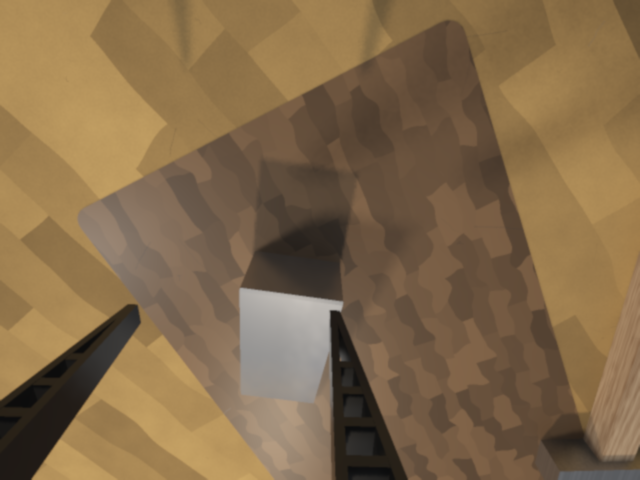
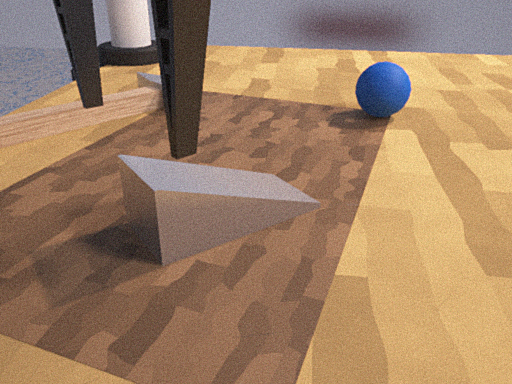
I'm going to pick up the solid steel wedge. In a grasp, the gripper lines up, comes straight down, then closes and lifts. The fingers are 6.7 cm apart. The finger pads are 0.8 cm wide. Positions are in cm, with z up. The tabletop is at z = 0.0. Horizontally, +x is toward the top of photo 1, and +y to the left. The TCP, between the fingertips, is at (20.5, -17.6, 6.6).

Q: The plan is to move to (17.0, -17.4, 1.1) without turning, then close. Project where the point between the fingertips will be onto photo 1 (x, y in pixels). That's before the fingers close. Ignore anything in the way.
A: (259, 312)

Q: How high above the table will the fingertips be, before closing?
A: 1.1 cm

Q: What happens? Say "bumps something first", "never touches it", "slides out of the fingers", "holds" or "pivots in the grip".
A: bumps something first

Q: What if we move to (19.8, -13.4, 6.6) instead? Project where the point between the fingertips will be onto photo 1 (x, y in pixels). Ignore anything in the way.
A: (118, 333)

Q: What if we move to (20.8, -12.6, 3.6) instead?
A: (130, 268)
